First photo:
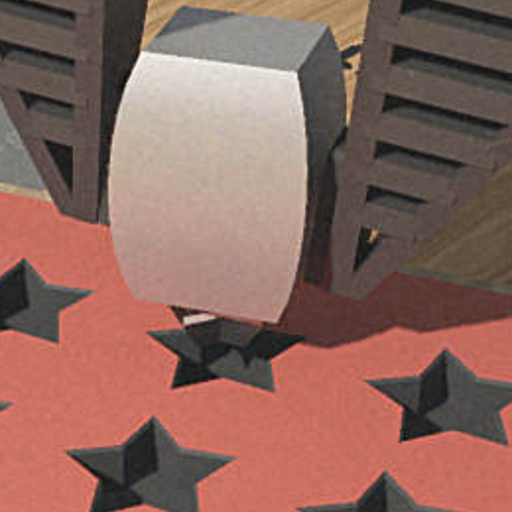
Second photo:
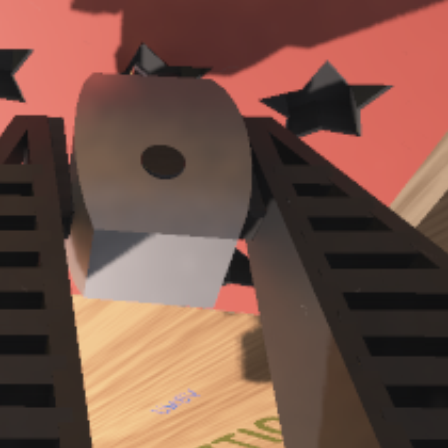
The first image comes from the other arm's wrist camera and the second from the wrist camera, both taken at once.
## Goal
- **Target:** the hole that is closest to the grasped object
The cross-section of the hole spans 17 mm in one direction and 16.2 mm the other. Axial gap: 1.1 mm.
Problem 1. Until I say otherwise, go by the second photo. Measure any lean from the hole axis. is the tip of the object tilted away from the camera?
yes

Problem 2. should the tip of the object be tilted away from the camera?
no

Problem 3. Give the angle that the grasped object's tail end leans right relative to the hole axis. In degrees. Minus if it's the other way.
1

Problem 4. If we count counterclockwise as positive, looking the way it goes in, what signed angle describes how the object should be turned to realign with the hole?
-4°

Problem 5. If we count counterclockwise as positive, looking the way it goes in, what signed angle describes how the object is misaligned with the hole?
4°

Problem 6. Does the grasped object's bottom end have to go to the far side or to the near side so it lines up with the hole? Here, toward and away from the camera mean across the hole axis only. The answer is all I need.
Far side

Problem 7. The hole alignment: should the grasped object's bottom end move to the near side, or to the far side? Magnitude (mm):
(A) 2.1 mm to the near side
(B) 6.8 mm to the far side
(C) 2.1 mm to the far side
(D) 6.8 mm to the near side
C

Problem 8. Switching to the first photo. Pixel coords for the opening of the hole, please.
(225, 349)

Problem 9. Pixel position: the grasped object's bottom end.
(218, 330)

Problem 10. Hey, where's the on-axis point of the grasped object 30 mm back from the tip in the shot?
(234, 71)

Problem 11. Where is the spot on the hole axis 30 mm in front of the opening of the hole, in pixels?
(235, 104)

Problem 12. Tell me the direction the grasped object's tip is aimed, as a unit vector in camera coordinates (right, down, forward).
[0.01, 0.78, 0.62]

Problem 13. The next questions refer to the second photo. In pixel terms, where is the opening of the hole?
(149, 89)

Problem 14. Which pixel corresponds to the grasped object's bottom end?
(142, 85)

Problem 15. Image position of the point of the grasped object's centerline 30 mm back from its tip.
(154, 246)

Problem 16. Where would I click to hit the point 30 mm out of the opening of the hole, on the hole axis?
(160, 261)

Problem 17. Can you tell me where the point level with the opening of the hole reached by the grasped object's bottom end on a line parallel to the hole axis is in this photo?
(142, 80)

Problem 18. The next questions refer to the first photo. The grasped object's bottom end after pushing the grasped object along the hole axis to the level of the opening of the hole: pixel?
(218, 338)
